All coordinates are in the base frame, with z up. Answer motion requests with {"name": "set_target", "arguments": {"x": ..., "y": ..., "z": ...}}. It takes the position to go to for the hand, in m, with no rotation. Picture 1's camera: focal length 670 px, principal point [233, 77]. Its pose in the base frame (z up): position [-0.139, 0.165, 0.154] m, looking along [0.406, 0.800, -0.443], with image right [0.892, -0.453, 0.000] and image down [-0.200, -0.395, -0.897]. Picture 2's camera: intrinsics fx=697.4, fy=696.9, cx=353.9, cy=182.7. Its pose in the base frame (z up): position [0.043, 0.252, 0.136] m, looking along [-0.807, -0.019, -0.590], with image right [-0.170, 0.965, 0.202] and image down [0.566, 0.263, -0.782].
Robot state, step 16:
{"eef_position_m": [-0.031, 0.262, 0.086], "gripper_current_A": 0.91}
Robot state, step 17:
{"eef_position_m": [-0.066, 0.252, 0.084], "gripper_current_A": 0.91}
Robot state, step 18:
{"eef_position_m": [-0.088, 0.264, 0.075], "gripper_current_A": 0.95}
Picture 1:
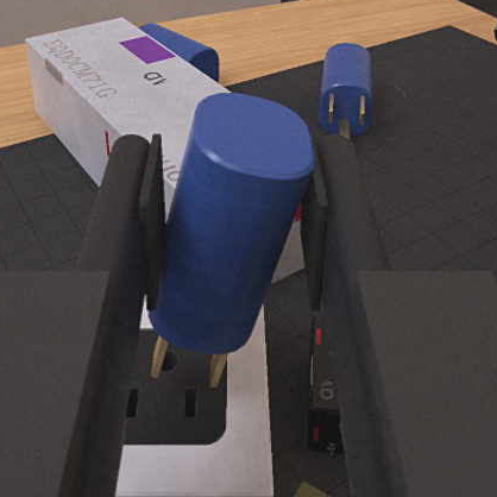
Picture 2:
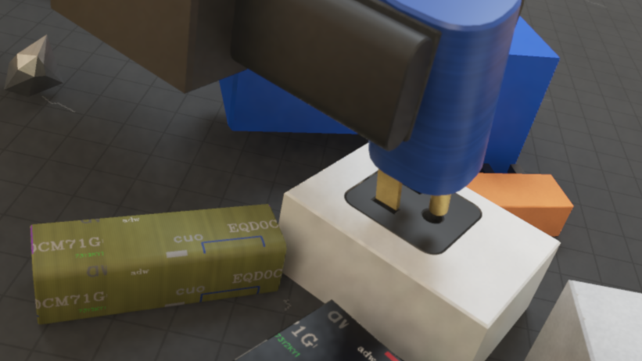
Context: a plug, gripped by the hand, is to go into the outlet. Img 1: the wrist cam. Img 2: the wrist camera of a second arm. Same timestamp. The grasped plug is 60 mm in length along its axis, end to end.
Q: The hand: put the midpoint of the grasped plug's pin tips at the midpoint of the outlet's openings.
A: {"name": "set_target", "arguments": {"x": -0.094, "y": 0.264, "z": 0.069}}
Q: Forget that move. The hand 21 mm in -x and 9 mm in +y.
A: {"name": "set_target", "arguments": {"x": -0.109, "y": 0.273, "z": 0.075}}
